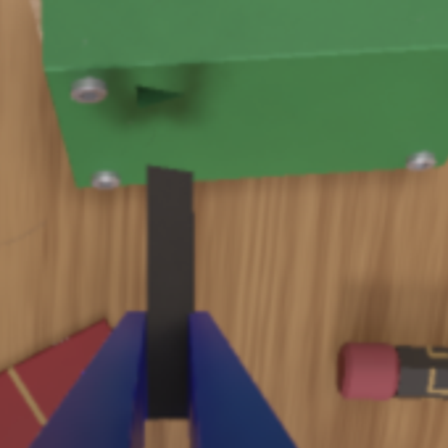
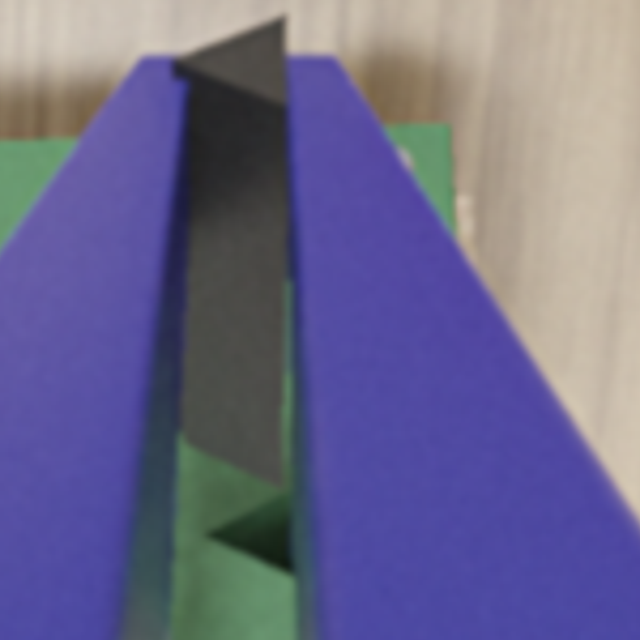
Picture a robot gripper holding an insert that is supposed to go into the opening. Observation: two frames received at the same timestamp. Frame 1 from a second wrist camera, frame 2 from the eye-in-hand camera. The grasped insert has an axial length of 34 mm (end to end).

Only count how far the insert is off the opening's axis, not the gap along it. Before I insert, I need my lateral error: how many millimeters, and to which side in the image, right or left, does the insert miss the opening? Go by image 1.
1 mm, right

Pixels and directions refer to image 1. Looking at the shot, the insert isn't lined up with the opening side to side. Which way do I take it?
Left

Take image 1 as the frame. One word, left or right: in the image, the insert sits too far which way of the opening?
right

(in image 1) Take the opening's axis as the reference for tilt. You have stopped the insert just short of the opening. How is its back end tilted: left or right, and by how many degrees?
Left, 4°

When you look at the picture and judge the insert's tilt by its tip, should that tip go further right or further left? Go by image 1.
The tip should go further left.

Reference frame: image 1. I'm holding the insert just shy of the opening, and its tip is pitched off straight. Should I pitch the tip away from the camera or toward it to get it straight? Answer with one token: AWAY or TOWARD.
AWAY

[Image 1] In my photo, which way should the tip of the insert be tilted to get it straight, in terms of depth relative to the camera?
Away from the camera

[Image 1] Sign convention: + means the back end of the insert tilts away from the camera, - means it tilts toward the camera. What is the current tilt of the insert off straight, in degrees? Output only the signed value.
+5
